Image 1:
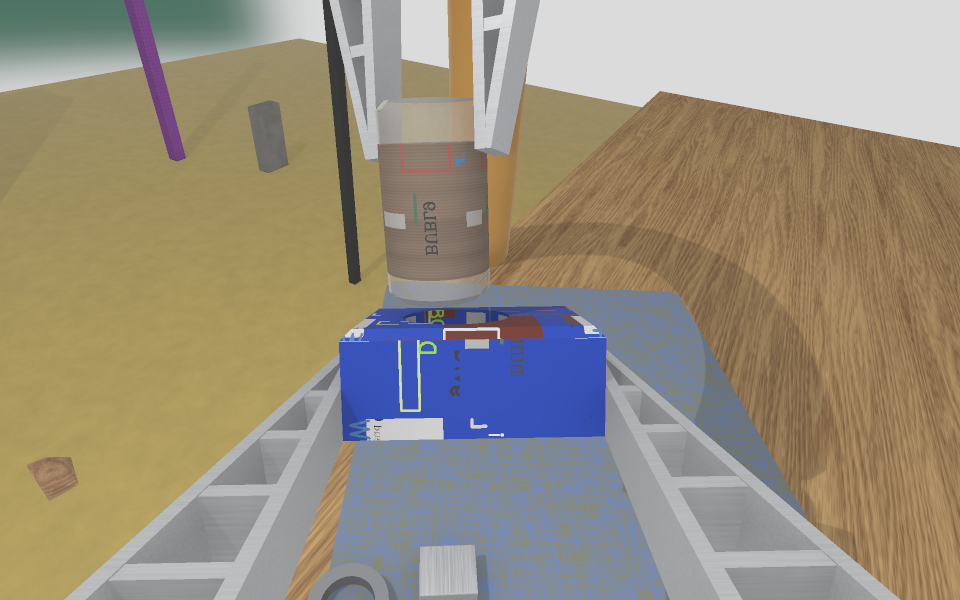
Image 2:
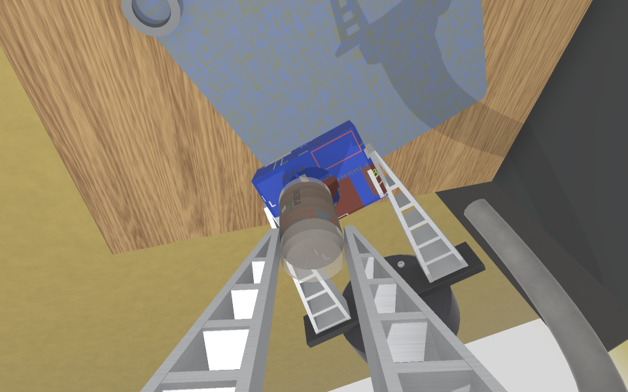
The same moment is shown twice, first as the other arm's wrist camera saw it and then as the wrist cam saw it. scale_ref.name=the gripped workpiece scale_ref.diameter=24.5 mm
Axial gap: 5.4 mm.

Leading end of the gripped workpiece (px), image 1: [440, 294]
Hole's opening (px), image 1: [456, 316]
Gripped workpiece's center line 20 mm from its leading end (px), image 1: [435, 212]
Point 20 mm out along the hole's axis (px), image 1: [454, 233]
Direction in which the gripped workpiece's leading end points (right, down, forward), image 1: [0.03, 0.95, 0.30]
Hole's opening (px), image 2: [313, 193]
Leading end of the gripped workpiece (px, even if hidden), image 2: [305, 198]
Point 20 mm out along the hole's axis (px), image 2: [314, 208]
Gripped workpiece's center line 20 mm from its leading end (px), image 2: [308, 222]
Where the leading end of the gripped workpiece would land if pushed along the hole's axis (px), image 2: [305, 194]
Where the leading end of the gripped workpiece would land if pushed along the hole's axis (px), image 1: [440, 315]
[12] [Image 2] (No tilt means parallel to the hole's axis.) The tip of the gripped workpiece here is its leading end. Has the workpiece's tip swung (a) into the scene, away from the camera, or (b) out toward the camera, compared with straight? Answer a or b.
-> b
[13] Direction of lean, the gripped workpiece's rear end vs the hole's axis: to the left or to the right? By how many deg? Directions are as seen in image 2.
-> 4 degrees right
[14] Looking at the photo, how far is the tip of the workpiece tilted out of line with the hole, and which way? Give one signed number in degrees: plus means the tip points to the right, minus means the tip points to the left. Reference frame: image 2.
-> -4°
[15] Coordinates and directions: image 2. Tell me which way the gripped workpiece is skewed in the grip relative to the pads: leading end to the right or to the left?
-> Left
